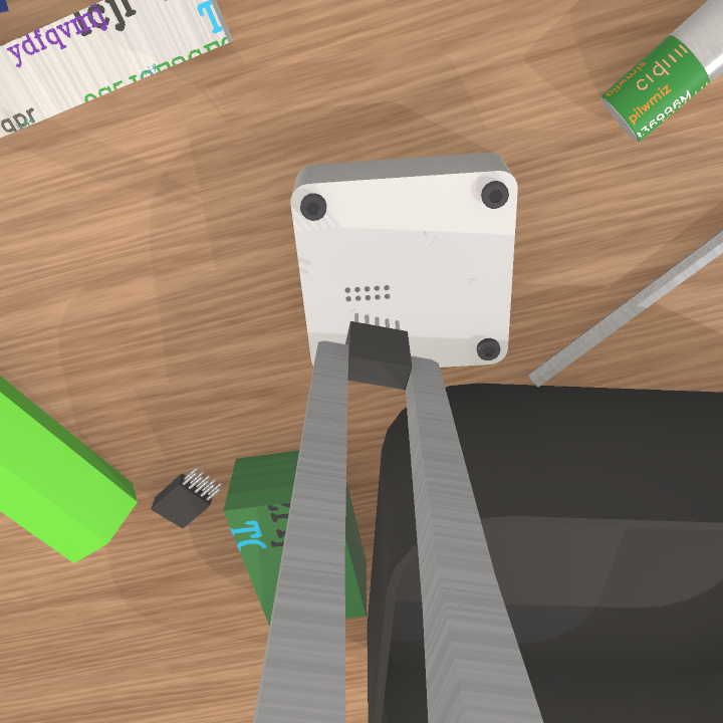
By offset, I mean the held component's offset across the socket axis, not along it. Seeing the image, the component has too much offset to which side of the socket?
The right
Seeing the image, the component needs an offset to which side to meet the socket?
The left
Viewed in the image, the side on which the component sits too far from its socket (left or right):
Right
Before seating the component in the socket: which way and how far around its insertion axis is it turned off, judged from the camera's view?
clockwise 16°
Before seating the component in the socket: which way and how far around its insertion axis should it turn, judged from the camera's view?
counterclockwise 16°
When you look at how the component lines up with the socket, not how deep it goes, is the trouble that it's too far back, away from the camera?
Yes
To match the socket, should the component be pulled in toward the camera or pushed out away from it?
Pulled in
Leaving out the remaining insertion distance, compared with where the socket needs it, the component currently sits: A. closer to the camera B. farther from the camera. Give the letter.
B
